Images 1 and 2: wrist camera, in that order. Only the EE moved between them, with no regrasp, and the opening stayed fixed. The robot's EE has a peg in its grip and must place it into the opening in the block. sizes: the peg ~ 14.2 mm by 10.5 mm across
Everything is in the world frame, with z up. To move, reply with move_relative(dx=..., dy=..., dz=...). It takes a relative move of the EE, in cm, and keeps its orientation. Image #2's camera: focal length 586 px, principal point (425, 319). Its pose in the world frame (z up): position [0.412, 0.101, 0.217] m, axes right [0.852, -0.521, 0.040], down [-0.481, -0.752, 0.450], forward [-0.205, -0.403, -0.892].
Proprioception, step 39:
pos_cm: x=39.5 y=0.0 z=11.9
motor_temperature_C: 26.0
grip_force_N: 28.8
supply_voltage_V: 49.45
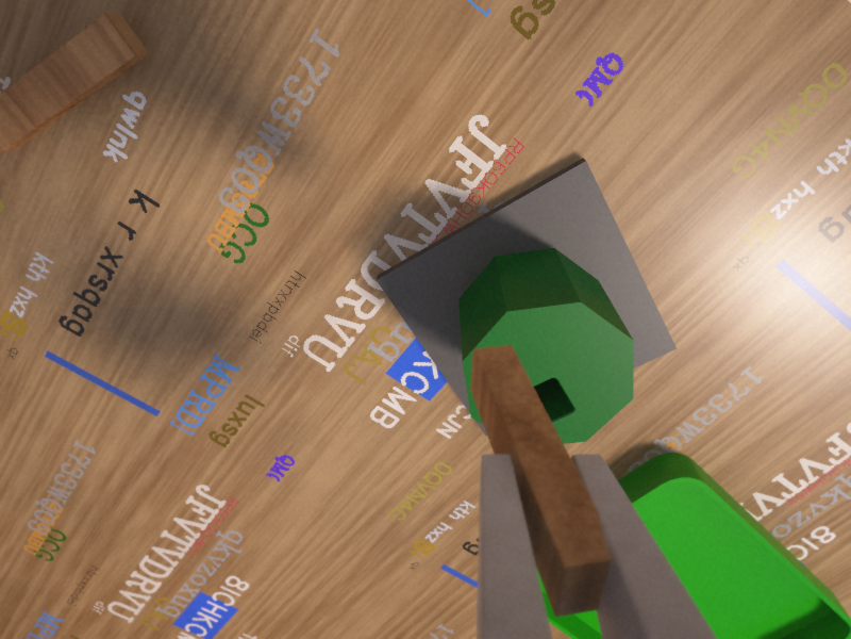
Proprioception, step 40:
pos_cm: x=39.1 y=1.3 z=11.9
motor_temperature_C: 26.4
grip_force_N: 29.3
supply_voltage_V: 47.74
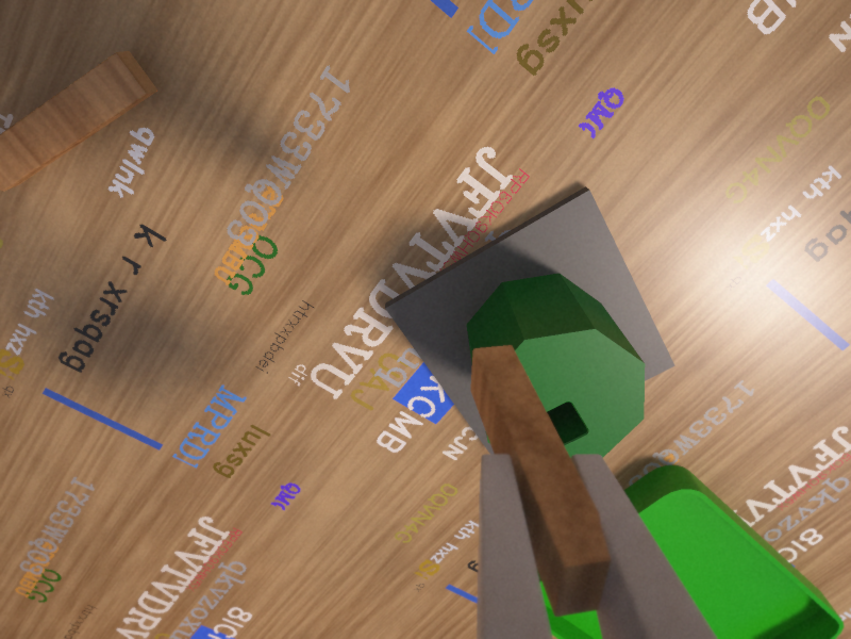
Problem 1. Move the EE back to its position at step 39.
move_relative(dx=0.4, dy=-1.3, dz=0.0)
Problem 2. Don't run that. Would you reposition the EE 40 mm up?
move_relative(dx=0.0, dy=0.0, dz=4.0)
